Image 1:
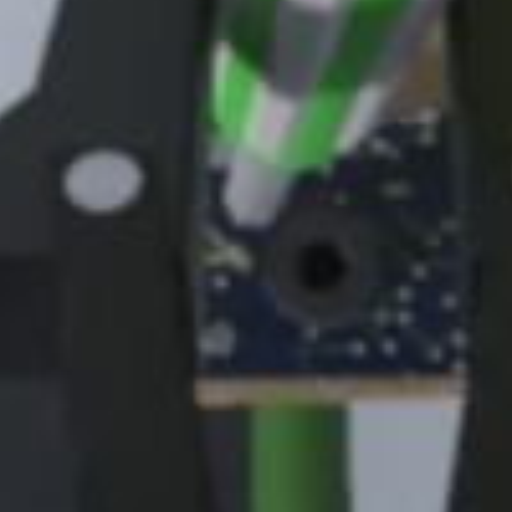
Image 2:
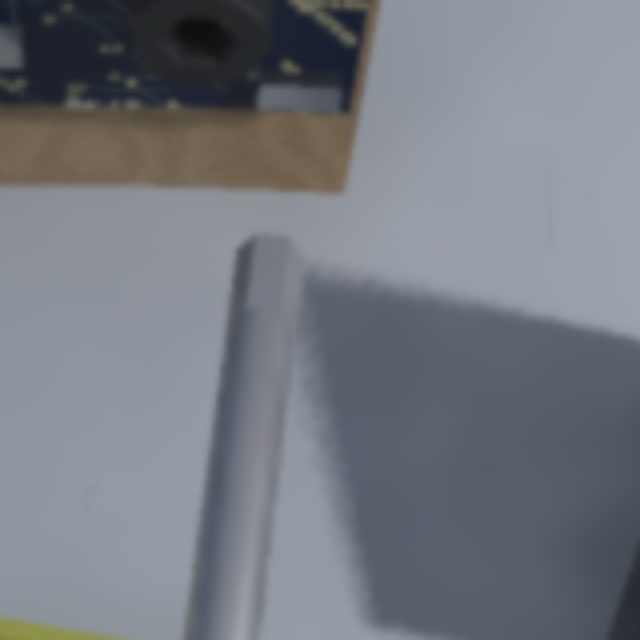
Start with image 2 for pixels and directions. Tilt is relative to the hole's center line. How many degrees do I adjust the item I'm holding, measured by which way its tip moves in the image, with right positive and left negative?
-6°
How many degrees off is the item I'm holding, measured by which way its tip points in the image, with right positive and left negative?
6°
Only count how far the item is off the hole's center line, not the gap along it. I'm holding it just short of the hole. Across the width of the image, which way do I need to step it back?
To the left.
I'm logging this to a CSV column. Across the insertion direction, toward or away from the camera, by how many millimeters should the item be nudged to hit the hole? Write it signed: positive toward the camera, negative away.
4.4
